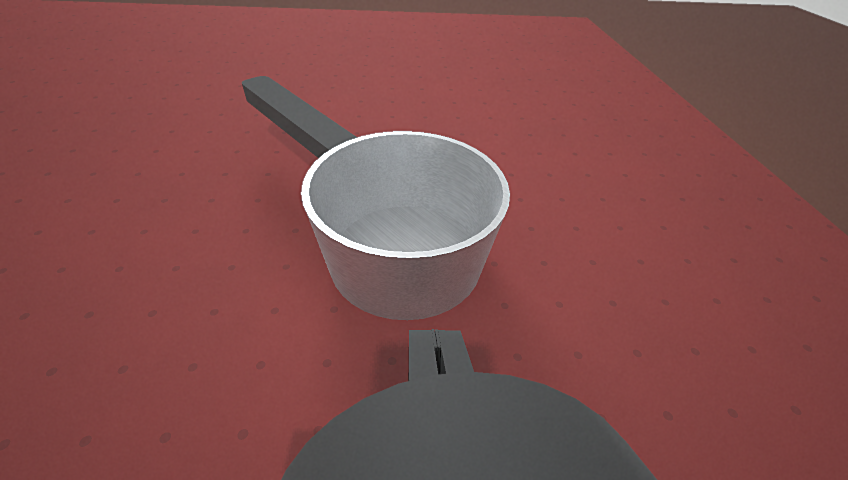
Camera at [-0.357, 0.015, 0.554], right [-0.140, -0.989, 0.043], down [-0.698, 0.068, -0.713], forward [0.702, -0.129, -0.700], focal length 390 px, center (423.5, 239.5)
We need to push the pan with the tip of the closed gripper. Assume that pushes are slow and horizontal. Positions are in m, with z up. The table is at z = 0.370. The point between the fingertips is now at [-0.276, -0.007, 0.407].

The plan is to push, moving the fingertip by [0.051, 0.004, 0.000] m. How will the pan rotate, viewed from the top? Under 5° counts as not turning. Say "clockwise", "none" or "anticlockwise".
none
